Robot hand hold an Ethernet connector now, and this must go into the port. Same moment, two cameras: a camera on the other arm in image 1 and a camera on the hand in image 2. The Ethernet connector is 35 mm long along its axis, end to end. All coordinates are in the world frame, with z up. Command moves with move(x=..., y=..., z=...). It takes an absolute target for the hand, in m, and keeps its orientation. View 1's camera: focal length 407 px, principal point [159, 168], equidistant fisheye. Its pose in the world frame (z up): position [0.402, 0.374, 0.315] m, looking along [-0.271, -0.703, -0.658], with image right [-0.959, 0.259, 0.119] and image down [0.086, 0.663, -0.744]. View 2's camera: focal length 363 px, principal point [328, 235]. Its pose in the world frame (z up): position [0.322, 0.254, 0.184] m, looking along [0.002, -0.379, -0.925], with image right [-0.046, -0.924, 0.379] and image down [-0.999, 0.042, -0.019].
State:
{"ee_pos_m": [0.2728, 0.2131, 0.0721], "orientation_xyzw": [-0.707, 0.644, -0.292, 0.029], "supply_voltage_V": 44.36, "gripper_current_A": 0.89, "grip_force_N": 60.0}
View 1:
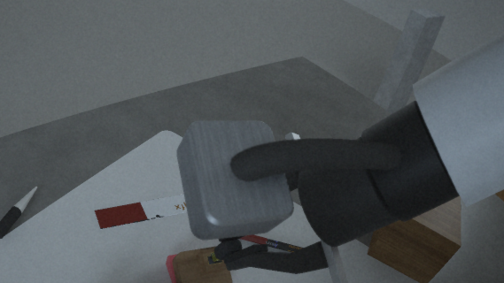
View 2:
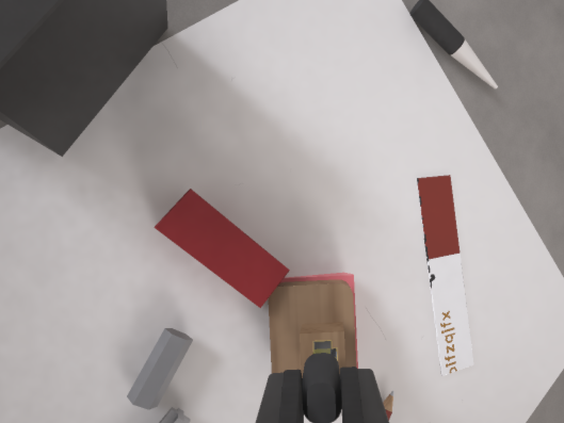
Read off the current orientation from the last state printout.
[-0.707, 0.644, -0.292, 0.029]
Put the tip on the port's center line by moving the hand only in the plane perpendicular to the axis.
move(x=0.2728, y=0.2131, z=0.0721)
